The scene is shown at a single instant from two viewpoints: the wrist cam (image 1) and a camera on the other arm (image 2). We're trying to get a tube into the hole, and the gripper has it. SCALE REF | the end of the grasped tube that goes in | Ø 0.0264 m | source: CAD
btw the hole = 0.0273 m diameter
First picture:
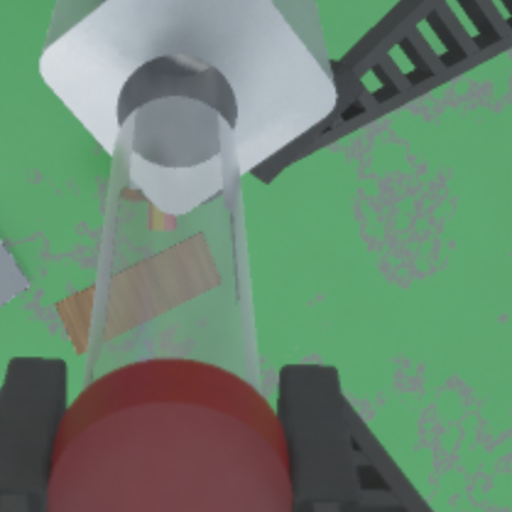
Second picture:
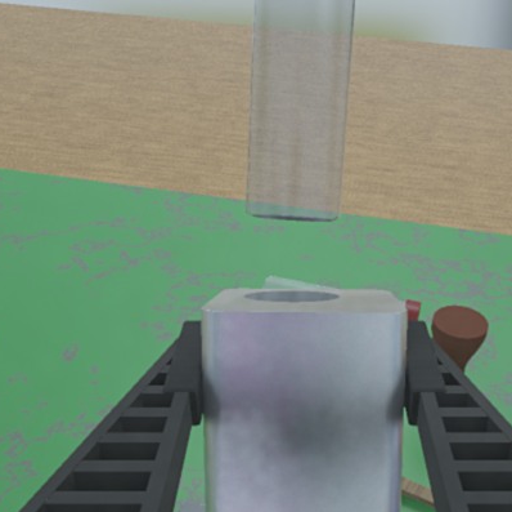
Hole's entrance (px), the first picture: (176, 112)
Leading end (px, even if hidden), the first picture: (175, 155)
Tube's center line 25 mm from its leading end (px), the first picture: (174, 203)
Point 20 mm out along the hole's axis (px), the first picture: (175, 152)
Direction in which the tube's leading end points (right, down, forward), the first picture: [0.01, -0.52, 0.85]
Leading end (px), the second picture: (292, 217)
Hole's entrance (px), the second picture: (291, 295)
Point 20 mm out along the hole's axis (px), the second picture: (292, 224)
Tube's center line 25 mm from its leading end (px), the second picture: (297, 124)
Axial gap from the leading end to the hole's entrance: 21.8 mm
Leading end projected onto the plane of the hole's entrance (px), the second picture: (292, 296)
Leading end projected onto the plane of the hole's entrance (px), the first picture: (177, 112)
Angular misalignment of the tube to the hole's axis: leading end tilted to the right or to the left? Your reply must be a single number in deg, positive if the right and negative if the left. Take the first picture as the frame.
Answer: 0
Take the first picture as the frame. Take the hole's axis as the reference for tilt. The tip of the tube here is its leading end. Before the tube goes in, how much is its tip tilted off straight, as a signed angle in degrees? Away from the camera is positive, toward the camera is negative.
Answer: +4°
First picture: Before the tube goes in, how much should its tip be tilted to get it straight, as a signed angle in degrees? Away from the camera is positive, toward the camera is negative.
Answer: -4°
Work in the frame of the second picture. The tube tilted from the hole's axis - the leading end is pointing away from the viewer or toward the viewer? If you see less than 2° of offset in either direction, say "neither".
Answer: Away
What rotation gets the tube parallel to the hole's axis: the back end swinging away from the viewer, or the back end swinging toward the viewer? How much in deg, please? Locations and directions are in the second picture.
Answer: 3° away
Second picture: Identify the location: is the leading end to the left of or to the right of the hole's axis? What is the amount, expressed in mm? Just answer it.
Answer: 0.1 mm right
